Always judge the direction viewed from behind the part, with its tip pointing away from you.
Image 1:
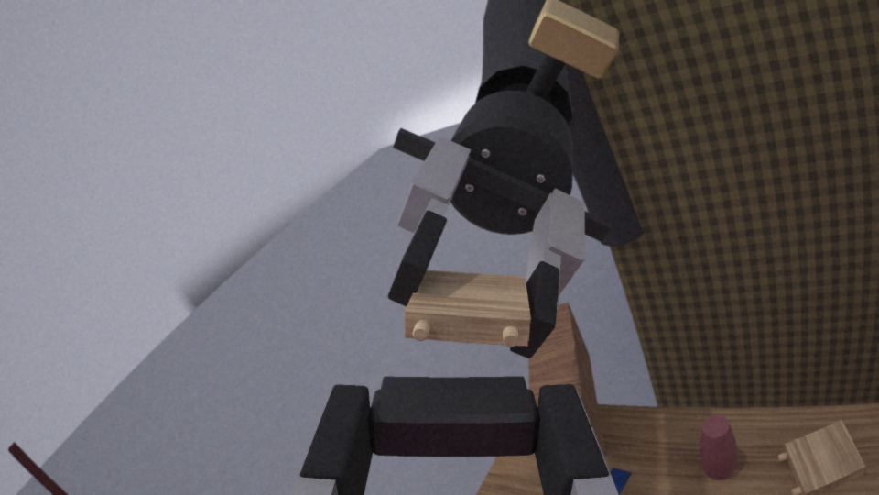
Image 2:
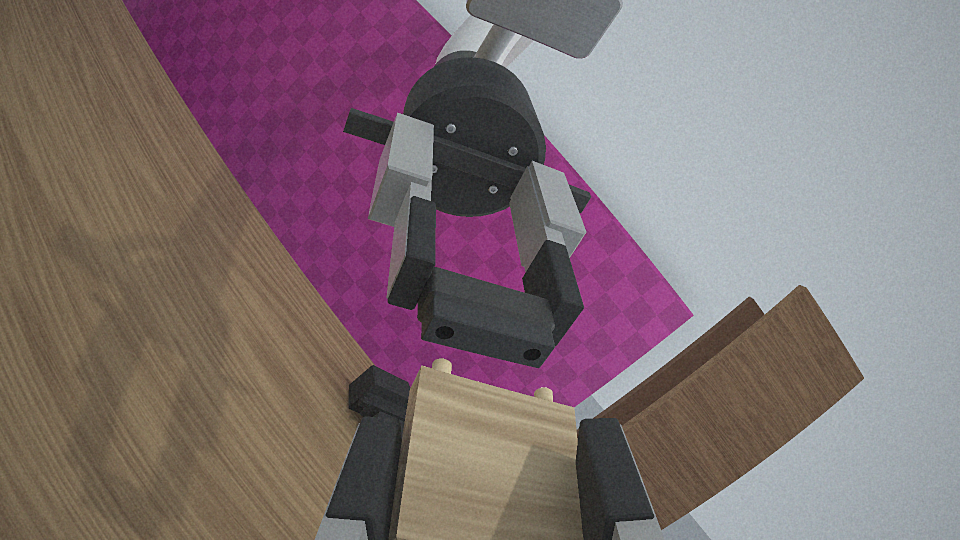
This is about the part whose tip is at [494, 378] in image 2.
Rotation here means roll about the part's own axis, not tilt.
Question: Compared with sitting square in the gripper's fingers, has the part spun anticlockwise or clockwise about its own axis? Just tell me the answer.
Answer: Clockwise
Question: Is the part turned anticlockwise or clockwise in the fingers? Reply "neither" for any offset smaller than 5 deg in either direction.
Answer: Clockwise
